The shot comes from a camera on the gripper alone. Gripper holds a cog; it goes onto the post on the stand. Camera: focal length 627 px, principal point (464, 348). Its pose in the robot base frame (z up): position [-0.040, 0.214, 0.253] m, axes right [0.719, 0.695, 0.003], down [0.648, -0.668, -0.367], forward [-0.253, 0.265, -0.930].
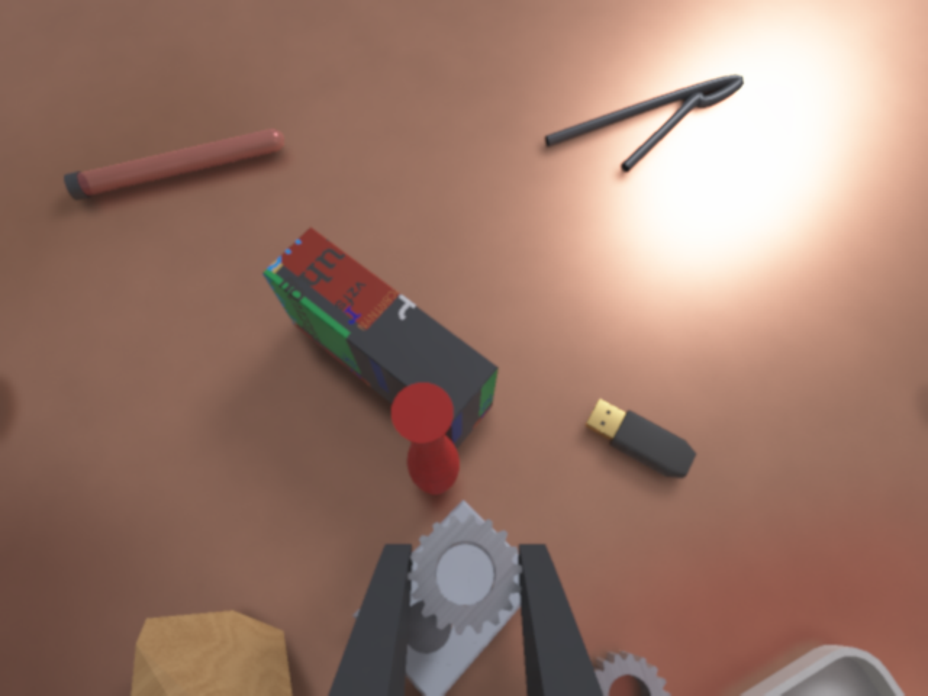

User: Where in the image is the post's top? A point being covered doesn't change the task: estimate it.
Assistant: (426, 626)
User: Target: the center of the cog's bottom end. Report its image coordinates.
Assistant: (465, 574)
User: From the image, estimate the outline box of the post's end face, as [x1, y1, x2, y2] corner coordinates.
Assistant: [402, 599, 451, 653]
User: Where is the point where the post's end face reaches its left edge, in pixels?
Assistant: (401, 626)
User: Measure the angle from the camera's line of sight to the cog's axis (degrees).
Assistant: 2
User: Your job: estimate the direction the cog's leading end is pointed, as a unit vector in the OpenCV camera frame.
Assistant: [-0.01, 0.37, 0.93]
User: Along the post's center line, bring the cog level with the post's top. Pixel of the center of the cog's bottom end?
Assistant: (465, 574)
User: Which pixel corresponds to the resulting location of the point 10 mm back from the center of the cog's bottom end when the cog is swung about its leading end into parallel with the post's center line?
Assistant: (465, 573)
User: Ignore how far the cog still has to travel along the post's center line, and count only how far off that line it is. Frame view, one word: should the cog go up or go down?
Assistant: down
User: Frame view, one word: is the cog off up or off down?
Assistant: up
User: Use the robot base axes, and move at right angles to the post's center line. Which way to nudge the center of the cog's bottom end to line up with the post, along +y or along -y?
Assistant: -y
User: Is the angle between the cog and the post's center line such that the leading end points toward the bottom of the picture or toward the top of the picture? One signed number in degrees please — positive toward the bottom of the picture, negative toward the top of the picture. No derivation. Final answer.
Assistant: 0
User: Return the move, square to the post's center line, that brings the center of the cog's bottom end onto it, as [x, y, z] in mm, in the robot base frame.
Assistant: [1.6, -15.9, 0.0]
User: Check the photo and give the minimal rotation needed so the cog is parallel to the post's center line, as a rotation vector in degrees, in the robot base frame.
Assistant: [0, 0, 0]
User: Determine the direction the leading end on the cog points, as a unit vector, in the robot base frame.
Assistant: [0.00, 0.00, -1.00]
